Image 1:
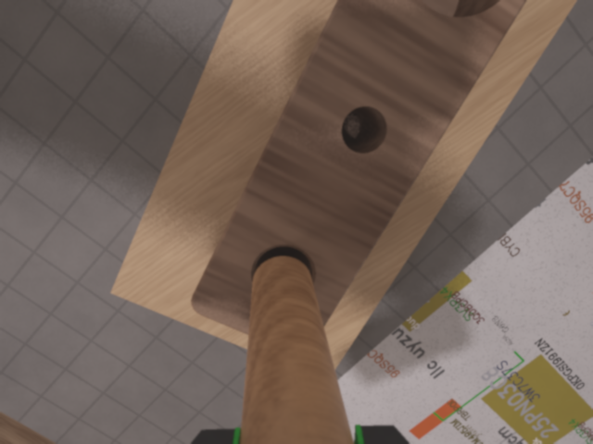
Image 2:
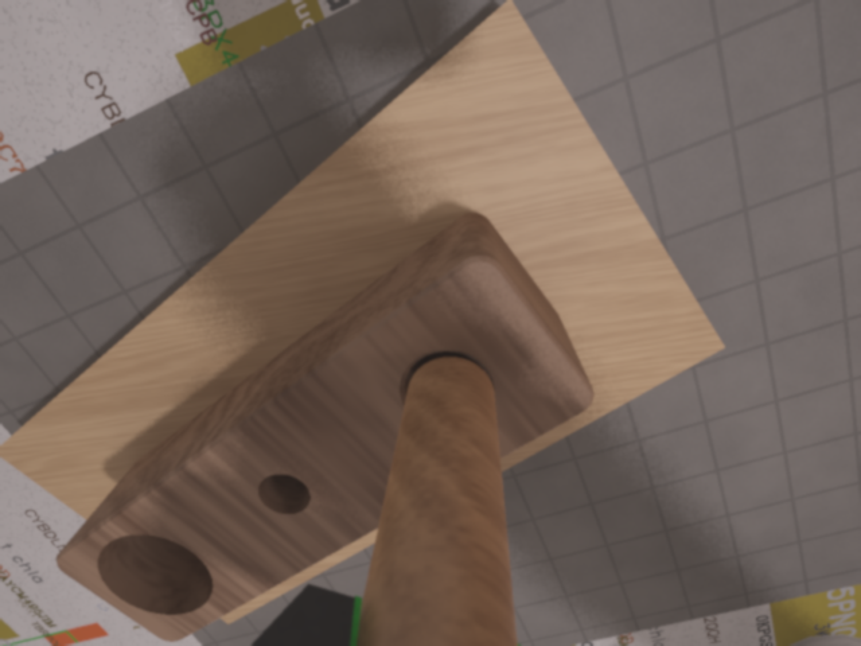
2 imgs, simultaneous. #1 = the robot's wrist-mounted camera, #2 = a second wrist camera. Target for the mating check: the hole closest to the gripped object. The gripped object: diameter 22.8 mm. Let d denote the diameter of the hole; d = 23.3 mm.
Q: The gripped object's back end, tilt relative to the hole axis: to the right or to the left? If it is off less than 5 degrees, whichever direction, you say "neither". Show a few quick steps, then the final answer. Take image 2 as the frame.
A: Tip at [450, 395]
50 mm back along its center line: [441, 544]
If it were straight, that would be at [449, 553]
The difference has a component of 7.8 px to the left
At about 5.75 px/mm, that's 7.8 / 5.75 = 1.4 mm
Its back end leans asin(1.4 / 50) = 2° that way, so its tip points to the right
=> neither

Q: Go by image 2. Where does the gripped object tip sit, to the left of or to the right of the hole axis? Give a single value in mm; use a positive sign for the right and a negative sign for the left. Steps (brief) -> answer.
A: Tip at [450, 395], hole at [446, 391]
Gap along the axis ≈ 4.2 mm
Pushed straight in, it lands at [450, 387]
Its miss has a component of 4.2 px to the right
Scale that way ≈ 3.68 px/mm
Offset = 4.2 / 3.68 = 1.1 mm
=> 1.1

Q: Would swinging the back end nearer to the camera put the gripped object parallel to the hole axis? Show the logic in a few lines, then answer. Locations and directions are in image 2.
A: Tip at [450, 395]
50 mm back along its center line: [441, 544]
If it were straight, that would be at [449, 553]
The difference has a component of 8.4 px nearer to the camera
At about 4.14 px/mm, that's 8.4 / 4.14 = 2.0 mm
Its back end leans asin(2.0 / 50) = 2° that way, so its tip points further from the camera
=> No
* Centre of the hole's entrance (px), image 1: [283, 274]
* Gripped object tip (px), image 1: [282, 283]
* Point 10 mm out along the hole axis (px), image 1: [283, 286]
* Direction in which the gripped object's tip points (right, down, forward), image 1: [-0.08, -0.32, 0.95]
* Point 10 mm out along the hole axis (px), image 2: [446, 412]
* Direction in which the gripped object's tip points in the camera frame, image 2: [0.07, -0.38, 0.92]
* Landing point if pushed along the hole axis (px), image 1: [282, 278]
